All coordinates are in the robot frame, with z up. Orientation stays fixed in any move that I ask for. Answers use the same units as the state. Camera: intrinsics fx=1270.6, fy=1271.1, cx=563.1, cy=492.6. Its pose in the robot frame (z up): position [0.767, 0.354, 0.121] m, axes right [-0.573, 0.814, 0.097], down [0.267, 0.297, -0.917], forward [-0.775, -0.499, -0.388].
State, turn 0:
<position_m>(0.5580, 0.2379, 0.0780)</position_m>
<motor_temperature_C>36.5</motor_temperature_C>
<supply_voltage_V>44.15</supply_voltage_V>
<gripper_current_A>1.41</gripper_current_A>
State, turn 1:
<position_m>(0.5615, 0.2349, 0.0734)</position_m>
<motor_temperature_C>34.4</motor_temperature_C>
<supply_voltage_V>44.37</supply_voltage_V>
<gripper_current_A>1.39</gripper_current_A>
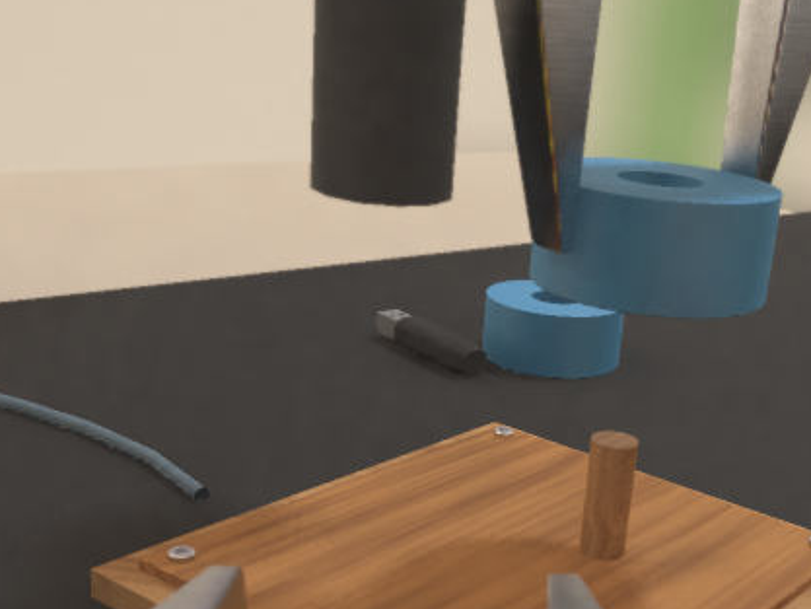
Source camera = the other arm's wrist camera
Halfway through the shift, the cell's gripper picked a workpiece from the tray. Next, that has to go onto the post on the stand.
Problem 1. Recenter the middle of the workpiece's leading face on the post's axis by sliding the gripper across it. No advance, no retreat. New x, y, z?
(0.5612, 0.2318, 0.0734)
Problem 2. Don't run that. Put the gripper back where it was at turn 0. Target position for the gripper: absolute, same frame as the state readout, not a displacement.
(0.5580, 0.2379, 0.0780)
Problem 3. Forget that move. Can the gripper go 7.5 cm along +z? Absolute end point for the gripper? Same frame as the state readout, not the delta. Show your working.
Now at (0.5615, 0.2349, 0.0734)
Move by (0.0000, 0.0000, 0.0750)
x: 0.5615 + 0.0000 = 0.5615
y: 0.2349 + 0.0000 = 0.2349
z: 0.0734 + 0.0750 = 0.1484
Answer: (0.5615, 0.2349, 0.1484)
